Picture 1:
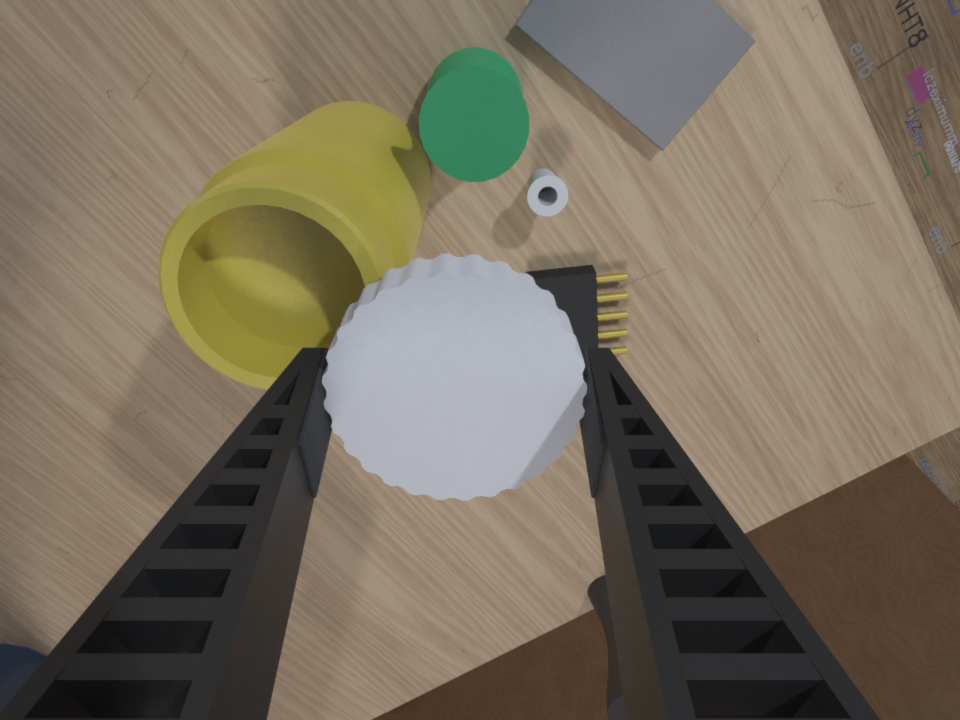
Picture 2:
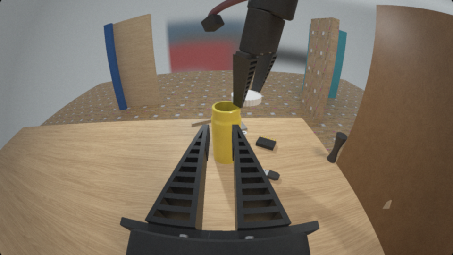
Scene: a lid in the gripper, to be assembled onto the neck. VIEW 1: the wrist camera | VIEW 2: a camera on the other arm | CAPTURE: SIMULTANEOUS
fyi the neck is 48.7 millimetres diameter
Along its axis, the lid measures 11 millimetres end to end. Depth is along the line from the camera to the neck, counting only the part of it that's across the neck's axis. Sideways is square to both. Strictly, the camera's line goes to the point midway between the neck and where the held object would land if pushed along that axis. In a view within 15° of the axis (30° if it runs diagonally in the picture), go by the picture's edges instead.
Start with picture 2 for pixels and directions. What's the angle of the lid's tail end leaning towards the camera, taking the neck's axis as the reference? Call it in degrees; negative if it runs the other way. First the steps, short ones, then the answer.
If it were straight, the lid would be seen about 68° from end-on
It's seen about 68° from end-on
Its tail end leans 68 - 68 = 0°
So: 0
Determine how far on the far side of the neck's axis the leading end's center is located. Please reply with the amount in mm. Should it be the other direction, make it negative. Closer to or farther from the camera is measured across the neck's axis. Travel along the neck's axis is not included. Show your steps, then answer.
Picture 2: leading end at (246, 100), neck at (226, 106)
Picture 1: leading end at (456, 371), neck at (273, 297)
Let g be the gap along the axis, d the offset away from picture 2's camera, and s the offset to the right in picture 2
s ≈ 34.9 mm
In picture 2 it looks 10.8 mm out along the axis: 0.91 g + 0.42 d - 0.03 s = 10.8
In picture 1 it looks -8.9 mm out along the axis: 0.47 g - 0.83 d + 0.3 s = -8.9
Solving: g = 1.8 mm, d = 24.3 mm
So: 24.3
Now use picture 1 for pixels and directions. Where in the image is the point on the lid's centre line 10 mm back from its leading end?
(455, 394)
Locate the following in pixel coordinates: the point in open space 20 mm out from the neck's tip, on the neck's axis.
(243, 338)
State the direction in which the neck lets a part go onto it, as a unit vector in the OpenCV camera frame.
[-0.01, -0.47, 0.88]
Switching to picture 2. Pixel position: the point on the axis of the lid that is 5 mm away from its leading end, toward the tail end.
(246, 97)
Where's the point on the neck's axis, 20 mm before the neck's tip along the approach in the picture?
(226, 95)
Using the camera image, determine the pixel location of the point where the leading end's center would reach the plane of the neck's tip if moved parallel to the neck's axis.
(246, 101)
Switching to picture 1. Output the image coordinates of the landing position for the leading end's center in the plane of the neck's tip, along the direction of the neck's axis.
(456, 367)
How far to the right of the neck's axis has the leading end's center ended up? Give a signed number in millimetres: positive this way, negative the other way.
42.5
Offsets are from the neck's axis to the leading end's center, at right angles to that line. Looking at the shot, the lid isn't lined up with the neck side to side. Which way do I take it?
Left
